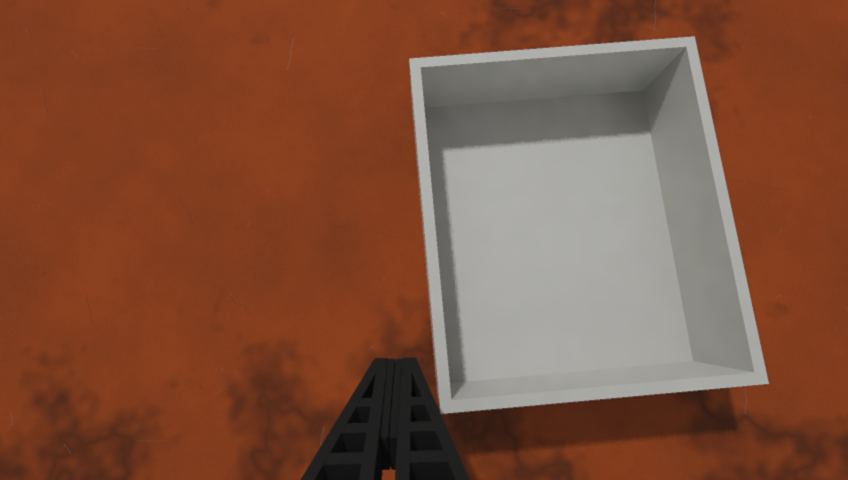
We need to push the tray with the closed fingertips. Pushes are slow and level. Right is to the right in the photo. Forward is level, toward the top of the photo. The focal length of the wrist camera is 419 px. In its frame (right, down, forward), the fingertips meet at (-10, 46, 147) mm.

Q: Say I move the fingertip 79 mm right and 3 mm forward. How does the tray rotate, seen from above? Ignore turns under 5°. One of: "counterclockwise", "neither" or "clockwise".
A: counterclockwise
